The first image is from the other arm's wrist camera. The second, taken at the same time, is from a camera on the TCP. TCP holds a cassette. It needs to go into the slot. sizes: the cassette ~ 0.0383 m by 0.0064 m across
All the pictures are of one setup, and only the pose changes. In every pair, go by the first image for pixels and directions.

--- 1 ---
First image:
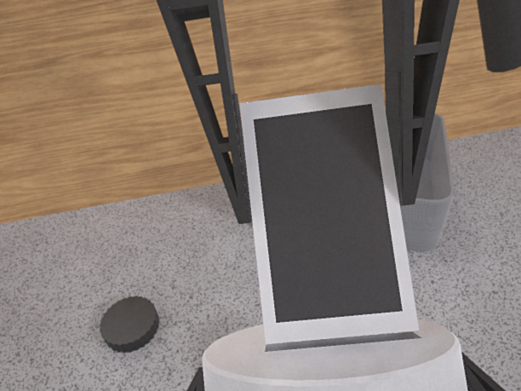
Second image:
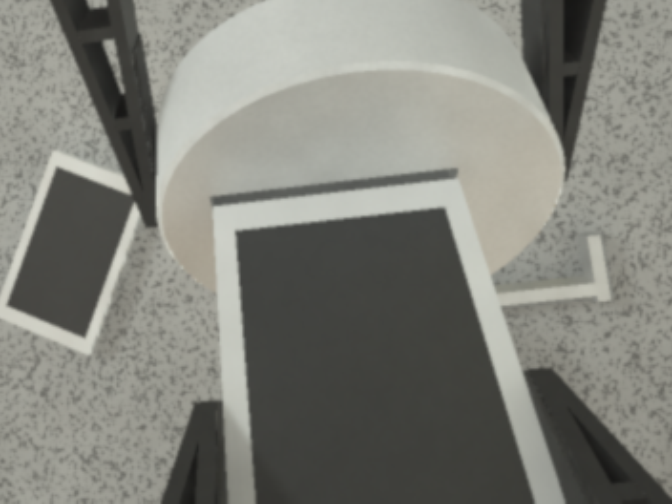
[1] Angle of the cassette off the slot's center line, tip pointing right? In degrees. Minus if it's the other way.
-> 0.0
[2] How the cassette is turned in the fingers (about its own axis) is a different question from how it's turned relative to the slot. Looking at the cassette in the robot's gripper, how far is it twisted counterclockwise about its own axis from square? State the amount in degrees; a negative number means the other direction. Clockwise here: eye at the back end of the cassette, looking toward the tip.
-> 0.0
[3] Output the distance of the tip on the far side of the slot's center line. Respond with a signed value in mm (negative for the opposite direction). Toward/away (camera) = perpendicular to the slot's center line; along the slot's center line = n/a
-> 0.0
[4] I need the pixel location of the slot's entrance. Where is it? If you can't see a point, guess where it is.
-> (340, 341)
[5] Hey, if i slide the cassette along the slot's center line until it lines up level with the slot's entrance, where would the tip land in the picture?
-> (340, 341)

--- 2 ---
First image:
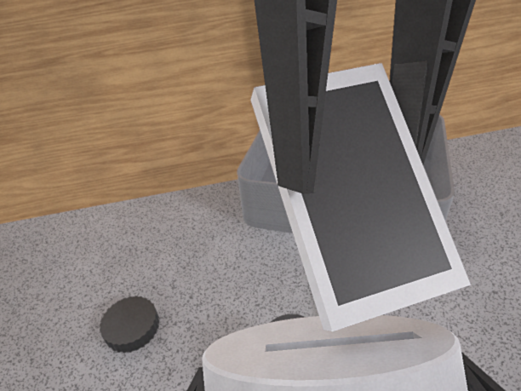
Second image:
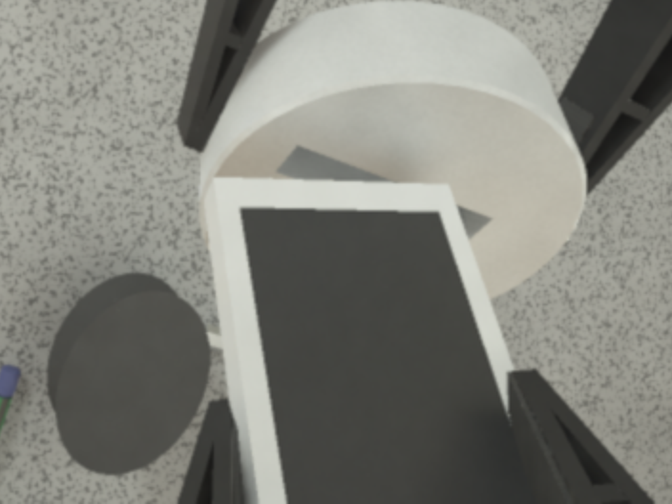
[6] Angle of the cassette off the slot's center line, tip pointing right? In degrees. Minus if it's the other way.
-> 11.1
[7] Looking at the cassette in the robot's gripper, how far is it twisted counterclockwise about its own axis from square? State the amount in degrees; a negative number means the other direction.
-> -20.4
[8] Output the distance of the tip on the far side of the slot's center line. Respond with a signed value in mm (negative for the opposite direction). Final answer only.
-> -0.9
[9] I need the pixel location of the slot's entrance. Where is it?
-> (340, 341)
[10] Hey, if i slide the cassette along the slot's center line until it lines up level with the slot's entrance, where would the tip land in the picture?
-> (402, 339)

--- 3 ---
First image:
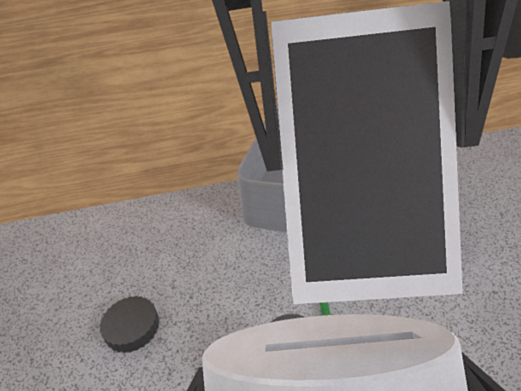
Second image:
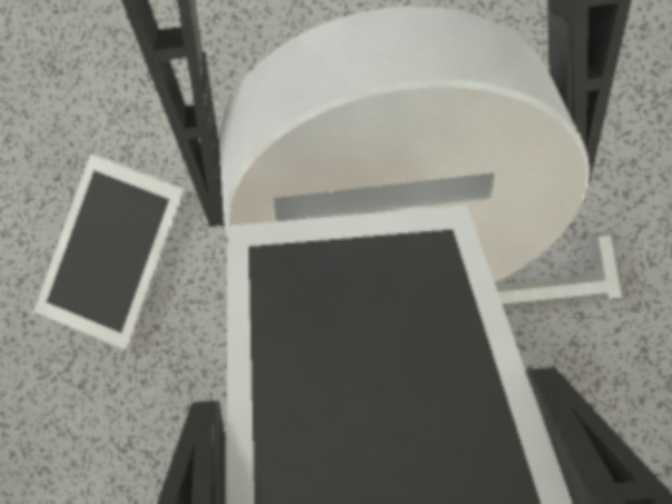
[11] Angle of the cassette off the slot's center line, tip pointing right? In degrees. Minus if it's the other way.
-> -3.7
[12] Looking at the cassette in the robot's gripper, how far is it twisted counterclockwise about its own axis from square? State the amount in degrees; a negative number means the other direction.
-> -0.2
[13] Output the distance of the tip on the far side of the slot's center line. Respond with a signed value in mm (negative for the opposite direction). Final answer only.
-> -7.3
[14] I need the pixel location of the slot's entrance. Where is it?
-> (340, 341)
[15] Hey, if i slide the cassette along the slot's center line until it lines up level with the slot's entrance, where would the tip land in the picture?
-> (380, 347)

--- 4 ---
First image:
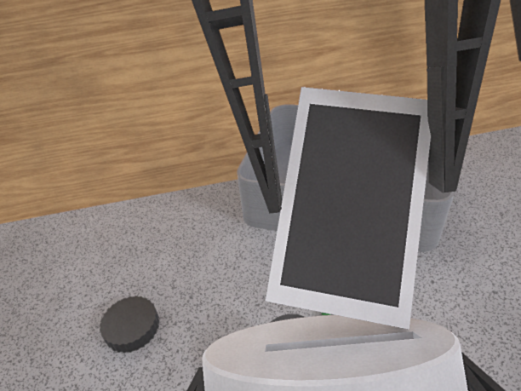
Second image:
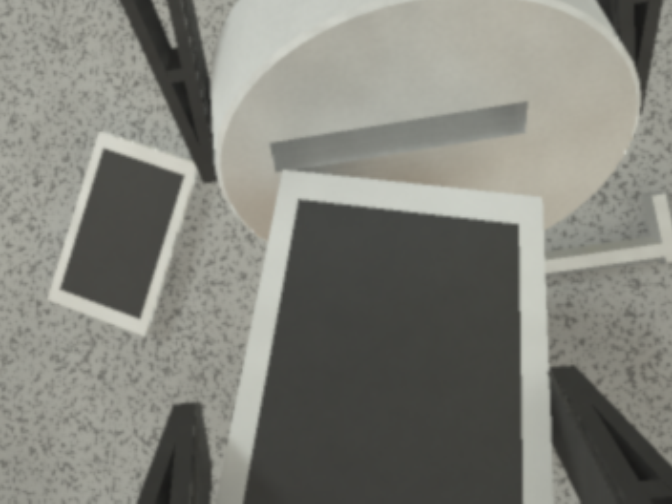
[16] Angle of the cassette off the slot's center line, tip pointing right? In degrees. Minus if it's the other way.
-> -15.5
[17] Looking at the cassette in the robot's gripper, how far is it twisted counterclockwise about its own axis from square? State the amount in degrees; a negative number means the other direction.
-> 0.6
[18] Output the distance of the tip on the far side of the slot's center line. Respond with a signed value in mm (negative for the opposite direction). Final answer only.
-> 6.5
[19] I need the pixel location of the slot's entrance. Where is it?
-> (340, 341)
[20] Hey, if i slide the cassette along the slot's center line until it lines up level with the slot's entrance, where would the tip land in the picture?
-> (337, 335)

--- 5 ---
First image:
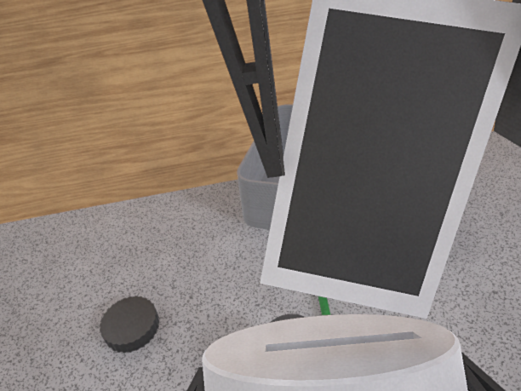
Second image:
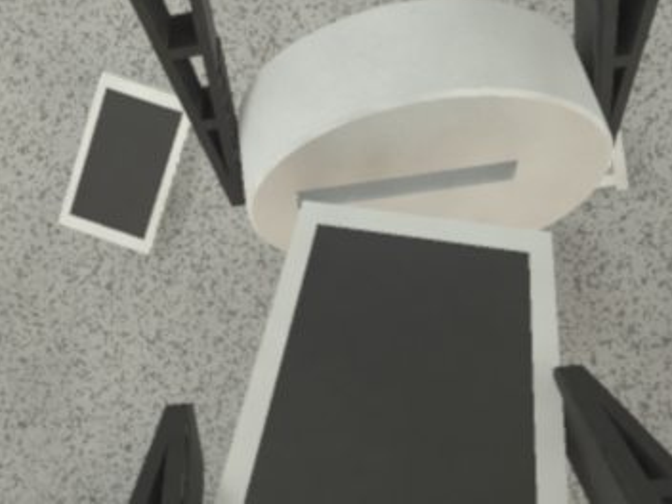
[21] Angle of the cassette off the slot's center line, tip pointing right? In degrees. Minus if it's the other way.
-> -19.2
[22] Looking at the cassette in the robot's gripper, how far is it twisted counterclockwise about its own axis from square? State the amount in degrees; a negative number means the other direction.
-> -3.4
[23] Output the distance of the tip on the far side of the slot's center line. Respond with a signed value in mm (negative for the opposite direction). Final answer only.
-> -10.0
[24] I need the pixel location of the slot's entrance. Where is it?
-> (340, 341)
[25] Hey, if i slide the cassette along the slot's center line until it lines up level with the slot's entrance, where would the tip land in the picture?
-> (348, 352)
